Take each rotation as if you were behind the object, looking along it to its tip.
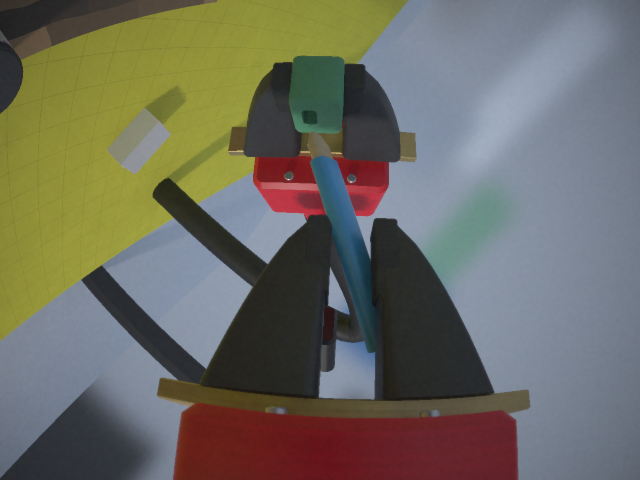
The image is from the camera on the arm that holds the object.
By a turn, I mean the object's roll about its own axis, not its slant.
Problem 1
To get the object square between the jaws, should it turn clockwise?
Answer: yes

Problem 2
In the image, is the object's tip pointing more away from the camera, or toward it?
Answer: away
